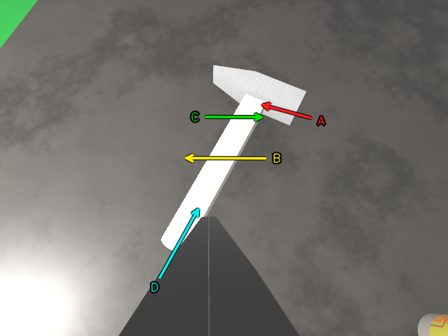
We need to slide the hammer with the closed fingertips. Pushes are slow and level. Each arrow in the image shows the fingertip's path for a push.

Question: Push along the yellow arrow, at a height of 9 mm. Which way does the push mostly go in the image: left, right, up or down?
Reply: left

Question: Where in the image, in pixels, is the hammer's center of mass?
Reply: (258, 101)

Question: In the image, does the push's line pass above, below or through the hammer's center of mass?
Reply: Below it

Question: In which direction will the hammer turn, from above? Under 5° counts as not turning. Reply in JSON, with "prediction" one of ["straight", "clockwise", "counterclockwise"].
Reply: {"prediction": "clockwise"}
